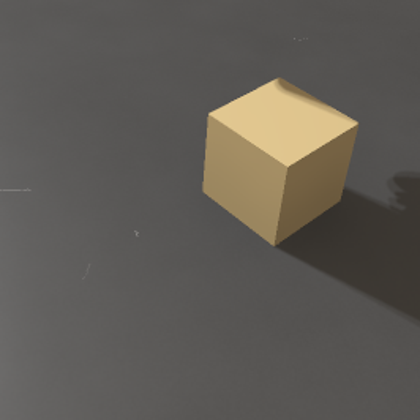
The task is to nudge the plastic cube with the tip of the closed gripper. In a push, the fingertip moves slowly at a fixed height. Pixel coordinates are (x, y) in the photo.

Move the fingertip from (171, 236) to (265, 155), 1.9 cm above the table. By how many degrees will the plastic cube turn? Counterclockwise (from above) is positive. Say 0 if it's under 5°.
0
